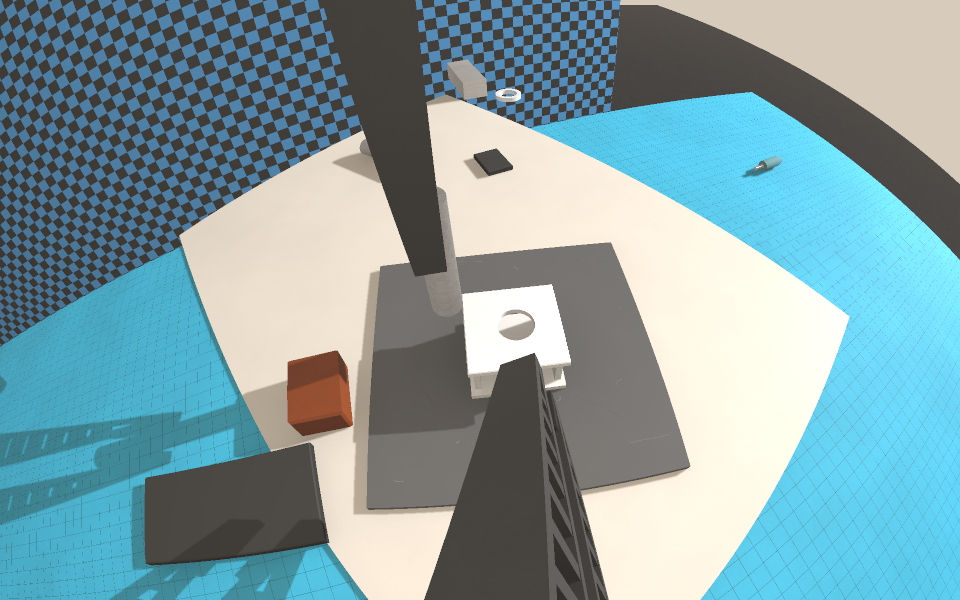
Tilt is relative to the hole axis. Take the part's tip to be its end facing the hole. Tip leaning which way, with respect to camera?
Away from the camera.

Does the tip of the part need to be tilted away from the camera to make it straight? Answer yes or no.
no

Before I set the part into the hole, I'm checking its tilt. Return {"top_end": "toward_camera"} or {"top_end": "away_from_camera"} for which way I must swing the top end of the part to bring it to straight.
{"top_end": "away_from_camera"}

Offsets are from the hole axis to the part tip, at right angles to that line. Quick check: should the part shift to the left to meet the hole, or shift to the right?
It should shift to the right.

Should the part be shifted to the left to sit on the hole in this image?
No

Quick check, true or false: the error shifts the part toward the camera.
False
